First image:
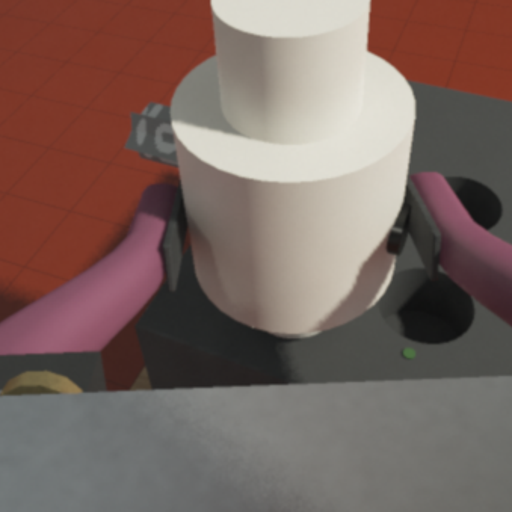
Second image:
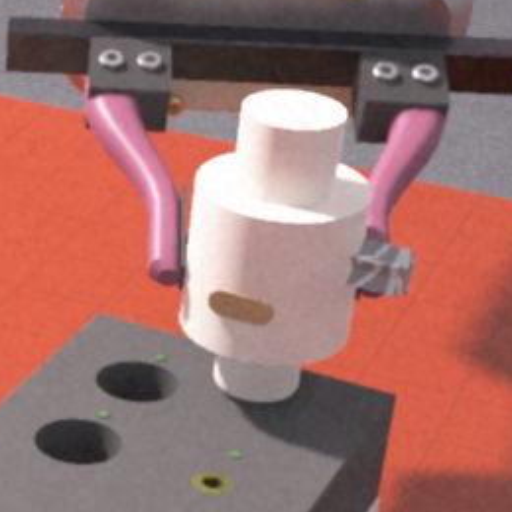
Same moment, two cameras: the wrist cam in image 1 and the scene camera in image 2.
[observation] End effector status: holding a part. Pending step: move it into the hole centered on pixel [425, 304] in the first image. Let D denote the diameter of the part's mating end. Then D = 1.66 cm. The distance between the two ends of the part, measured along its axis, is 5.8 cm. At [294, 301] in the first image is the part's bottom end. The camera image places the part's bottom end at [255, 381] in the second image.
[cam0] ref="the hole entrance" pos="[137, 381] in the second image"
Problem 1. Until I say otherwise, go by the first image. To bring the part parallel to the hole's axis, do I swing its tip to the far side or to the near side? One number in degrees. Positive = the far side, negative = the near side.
0
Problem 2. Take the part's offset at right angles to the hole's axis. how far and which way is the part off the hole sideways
23 mm left
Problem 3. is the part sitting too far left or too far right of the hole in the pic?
too far left
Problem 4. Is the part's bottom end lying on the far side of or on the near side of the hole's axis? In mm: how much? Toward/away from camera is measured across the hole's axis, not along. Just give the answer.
4 mm to the near side
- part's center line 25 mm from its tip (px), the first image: [292, 198]
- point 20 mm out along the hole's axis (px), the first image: [442, 226]
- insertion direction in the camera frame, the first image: [0.04, 0.72, 0.69]
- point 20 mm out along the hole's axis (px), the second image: [146, 293]
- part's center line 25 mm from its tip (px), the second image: [271, 270]
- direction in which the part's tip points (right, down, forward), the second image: [-0.01, 0.85, 0.52]
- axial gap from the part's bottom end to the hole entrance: 2 mm
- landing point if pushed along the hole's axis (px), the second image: [254, 389]
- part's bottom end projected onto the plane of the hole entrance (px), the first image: [294, 307]
